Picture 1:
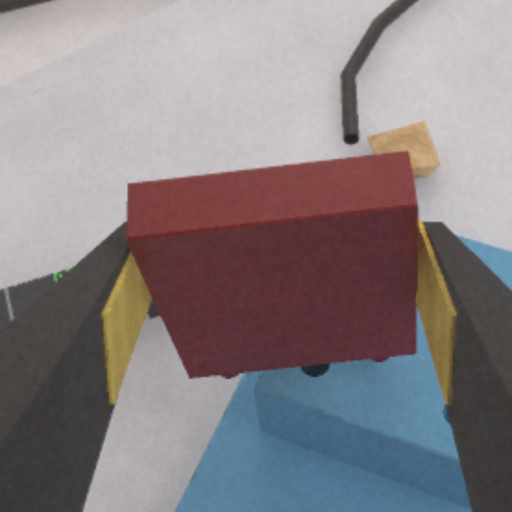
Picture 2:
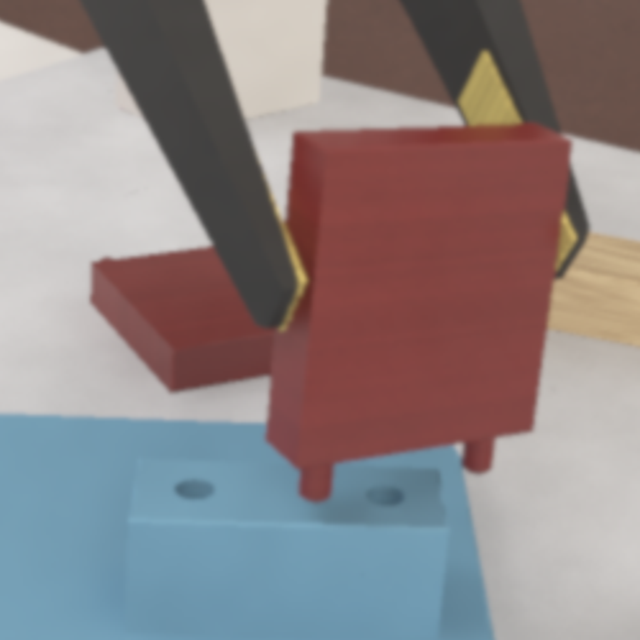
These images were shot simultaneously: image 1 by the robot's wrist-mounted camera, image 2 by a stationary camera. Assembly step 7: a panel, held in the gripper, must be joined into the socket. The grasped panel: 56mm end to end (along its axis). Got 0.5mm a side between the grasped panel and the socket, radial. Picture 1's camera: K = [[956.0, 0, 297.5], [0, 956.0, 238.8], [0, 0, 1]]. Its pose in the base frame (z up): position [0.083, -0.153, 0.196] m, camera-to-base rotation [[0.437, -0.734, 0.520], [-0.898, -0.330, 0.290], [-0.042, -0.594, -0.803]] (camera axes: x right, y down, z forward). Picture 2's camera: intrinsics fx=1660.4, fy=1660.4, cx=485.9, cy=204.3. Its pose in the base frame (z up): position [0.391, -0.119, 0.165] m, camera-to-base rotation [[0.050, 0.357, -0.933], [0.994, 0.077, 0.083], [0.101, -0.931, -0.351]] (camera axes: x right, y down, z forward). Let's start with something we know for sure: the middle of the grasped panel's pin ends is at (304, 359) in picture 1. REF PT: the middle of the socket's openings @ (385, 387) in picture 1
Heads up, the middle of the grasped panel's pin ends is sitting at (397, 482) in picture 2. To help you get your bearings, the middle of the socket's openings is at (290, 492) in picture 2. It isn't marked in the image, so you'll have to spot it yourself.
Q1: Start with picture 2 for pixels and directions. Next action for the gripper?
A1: Swing the panel's top 4.8 degrees toward the camera, pivoting on its leading end. Turn it 26.5 degrees clockwise, as seen from its top. Shift the panel 16.5 mm left and 2.2 mm toward the camera. Then guide it straight in.
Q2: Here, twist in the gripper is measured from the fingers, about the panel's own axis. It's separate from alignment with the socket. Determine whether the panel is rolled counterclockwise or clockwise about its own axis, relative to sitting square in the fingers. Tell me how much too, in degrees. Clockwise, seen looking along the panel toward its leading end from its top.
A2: Counterclockwise, 4.2 degrees
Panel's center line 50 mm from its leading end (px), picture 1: (273, 217)
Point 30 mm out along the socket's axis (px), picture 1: (391, 303)
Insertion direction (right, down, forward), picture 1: [0.04, 0.59, 0.80]
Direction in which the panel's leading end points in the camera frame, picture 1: [0.10, 0.54, 0.84]
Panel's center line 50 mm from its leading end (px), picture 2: (432, 176)
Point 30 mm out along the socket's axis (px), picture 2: (303, 317)
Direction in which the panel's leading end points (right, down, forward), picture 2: [-0.12, 0.96, 0.27]
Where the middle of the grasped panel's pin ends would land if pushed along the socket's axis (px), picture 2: (396, 492)
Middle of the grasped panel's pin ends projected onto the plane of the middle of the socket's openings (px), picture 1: (304, 364)
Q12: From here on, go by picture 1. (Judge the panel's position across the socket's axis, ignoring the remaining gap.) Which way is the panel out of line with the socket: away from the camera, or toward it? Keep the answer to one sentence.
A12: It is out of line away from the camera.
